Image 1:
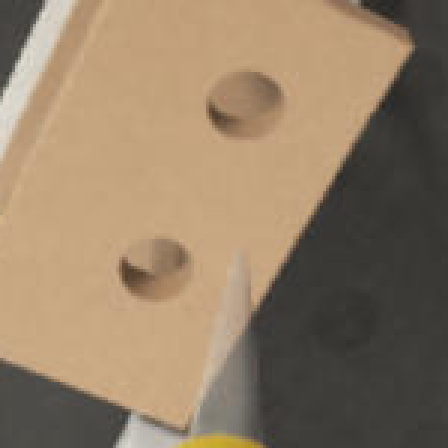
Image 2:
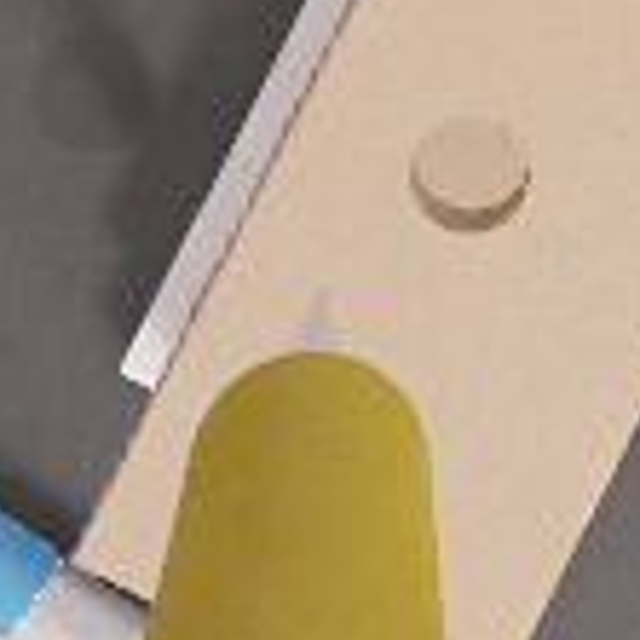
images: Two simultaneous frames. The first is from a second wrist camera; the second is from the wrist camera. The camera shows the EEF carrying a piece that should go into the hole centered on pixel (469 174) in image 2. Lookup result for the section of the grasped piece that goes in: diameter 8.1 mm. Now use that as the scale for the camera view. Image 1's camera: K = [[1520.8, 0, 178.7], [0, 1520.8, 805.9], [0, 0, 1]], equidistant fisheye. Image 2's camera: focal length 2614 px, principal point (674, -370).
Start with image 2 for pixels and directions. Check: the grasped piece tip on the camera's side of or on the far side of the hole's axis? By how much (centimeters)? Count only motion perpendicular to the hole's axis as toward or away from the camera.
Far side, 0.9 cm

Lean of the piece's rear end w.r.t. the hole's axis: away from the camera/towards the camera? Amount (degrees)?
Towards, 5 deg

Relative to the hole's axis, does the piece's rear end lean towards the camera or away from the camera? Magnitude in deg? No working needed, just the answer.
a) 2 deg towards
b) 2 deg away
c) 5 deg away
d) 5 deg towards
d

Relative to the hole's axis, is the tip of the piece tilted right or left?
Left

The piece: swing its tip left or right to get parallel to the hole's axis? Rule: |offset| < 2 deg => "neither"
Right

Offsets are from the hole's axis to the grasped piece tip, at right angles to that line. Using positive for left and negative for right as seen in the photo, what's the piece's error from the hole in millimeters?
+8 mm
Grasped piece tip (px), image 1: (240, 257)
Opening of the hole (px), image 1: (156, 269)
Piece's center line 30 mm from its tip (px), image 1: (228, 410)
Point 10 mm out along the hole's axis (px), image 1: (155, 307)
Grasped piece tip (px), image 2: (323, 300)
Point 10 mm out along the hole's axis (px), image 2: (464, 209)
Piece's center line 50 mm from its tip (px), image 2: (306, 513)
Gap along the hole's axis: 1.0 cm
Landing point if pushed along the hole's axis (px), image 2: (335, 261)
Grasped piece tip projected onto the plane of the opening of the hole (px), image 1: (238, 221)
